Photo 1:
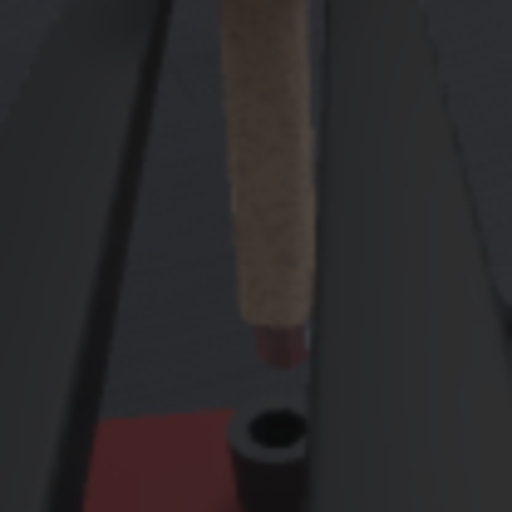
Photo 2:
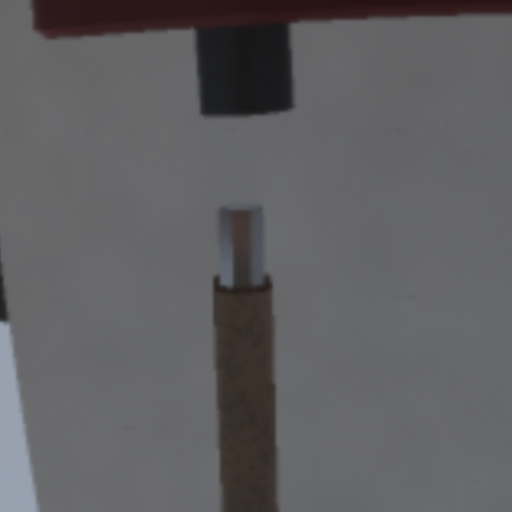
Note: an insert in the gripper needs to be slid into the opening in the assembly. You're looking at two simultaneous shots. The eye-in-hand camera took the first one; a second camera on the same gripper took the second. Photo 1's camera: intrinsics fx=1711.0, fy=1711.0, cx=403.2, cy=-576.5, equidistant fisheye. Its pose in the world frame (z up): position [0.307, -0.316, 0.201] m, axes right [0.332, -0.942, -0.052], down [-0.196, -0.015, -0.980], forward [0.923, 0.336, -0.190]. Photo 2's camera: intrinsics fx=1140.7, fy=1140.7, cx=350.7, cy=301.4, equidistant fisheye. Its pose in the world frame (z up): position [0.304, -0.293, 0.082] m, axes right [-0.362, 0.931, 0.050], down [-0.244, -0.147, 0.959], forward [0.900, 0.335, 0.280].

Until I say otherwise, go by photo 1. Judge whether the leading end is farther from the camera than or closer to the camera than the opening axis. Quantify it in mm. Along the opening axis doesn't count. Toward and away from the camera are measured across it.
Farther, 0.1 mm

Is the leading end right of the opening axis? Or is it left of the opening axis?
Right

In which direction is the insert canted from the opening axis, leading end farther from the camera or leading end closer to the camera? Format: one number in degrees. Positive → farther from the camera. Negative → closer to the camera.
3

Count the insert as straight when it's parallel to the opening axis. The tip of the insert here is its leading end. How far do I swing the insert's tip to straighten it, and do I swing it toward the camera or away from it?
3°, toward the camera

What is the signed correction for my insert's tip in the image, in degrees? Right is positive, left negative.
2°

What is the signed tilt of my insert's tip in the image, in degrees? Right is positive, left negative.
-2°
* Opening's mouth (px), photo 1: [277, 428]
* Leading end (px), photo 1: [283, 351]
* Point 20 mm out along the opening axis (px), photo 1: [254, 254]
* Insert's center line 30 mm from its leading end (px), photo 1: [266, 67]
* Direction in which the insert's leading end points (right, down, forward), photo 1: [0.01, 0.97, 0.23]
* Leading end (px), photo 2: [240, 206]
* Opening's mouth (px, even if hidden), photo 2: [247, 110]
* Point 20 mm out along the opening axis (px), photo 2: [262, 318]
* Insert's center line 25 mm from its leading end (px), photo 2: [247, 456]
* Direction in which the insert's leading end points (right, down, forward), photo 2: [-0.01, -0.97, -0.23]
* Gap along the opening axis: 9.0 mm
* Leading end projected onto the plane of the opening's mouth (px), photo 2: [233, 111]
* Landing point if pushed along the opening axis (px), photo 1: [292, 425]

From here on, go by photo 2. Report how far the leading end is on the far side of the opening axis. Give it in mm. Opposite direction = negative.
0.4
